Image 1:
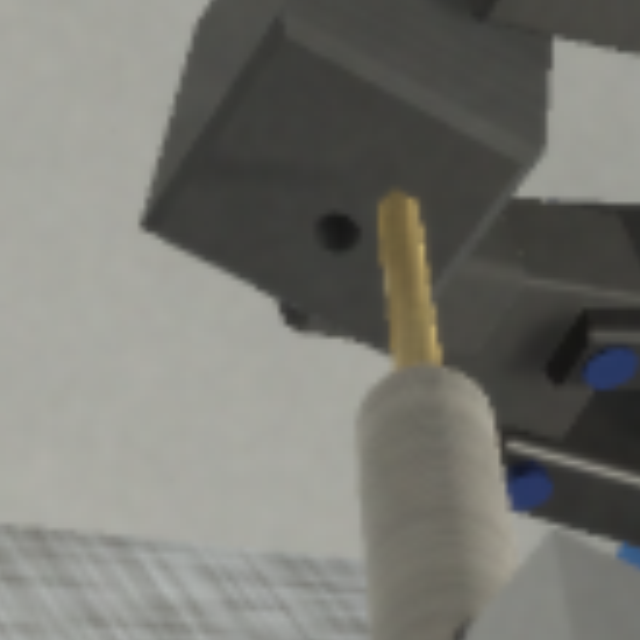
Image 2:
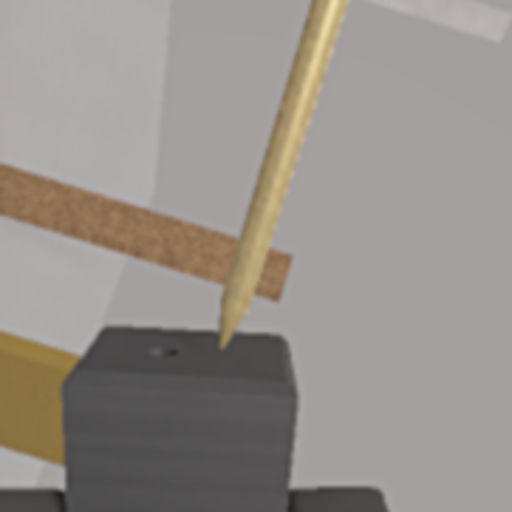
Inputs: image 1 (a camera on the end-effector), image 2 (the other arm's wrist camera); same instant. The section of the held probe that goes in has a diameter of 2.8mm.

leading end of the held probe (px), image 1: (395, 192)
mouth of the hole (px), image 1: (336, 232)
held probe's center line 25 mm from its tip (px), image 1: (413, 337)
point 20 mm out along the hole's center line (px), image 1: (305, 407)
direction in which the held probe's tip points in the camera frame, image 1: [-0.05, -0.37, 0.93]
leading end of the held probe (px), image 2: (221, 348)
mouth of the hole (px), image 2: (161, 352)
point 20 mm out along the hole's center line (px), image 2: (165, 112)
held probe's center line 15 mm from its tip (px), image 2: (274, 177)
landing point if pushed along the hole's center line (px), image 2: (220, 359)
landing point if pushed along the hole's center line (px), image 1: (396, 184)

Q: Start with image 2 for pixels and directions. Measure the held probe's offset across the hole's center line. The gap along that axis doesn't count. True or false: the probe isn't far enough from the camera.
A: True

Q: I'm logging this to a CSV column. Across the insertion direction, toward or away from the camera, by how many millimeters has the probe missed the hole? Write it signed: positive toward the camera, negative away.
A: 1.8

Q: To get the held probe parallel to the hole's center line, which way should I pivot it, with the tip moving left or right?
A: right

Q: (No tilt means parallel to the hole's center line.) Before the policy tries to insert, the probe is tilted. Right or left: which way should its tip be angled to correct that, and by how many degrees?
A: Right, 15 degrees
